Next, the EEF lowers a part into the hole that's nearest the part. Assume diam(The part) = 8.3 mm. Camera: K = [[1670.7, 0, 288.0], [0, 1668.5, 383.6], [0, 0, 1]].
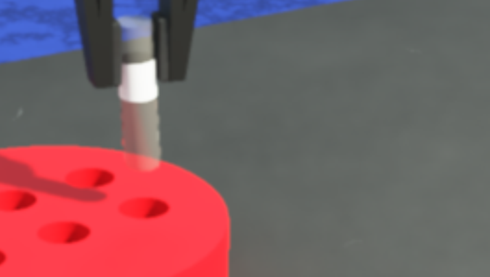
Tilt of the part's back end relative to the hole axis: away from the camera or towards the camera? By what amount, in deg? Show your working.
Tip at [142, 164]
30 mm back along its center line: [134, 40]
If it were straight, that would be at [139, 39]
The difference has a component of 0.5 px towards the camera
At about 1.47 px/mm, that's 0.5 / 1.47 = 0.3 mm
Its back end leans asin(0.3 / 30) = 1° that way, so its tip points away from the camera
Answer: 1° towards
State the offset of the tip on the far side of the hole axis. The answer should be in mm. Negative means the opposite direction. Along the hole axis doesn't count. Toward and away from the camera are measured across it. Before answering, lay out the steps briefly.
Tip at [142, 164], hole at [143, 207]
Gap along the axis ≈ 11.0 mm
Pushed straight in, it lands at [143, 208]
Its miss has a component of 0.6 px towards the camera
Scale that way ≈ 1.76 px/mm
Offset = 0.6 / 1.76 = 0.3 mm
Answer: -0.3
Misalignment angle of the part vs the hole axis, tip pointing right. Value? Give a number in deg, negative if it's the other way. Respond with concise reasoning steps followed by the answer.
Tip at [142, 164]
30 mm back along its center line: [134, 40]
If it were straight, that would be at [139, 39]
The difference has a component of 5.3 px left
At about 4.52 px/mm, that's 5.3 / 4.52 = 1.2 mm
Its back end leans asin(1.2 / 30) = 2° that way, so its tip points right
Answer: 2
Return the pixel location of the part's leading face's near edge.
[142, 171]
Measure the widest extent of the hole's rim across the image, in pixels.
52
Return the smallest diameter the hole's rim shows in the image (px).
21
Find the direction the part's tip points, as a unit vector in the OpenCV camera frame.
[0.02, 0.86, 0.52]
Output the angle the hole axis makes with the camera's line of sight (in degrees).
66
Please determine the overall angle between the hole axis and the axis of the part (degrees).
2
